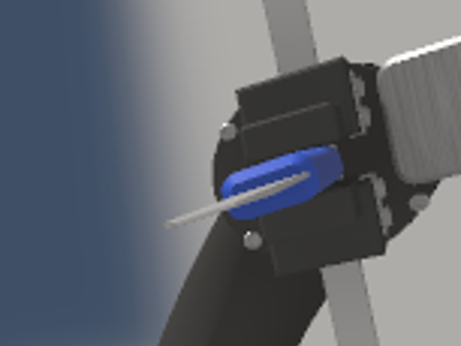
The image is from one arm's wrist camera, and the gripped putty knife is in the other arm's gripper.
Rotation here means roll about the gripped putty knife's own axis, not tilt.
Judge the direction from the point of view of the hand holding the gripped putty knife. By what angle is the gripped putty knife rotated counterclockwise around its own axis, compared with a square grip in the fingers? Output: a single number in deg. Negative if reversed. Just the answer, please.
-4.9
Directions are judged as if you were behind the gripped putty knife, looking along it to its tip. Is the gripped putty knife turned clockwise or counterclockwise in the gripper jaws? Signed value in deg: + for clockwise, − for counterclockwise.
4.9
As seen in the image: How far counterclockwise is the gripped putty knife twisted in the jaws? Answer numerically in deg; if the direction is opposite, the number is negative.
4.9
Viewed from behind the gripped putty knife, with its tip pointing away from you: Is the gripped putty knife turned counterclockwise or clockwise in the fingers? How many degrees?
Clockwise, 4.9°
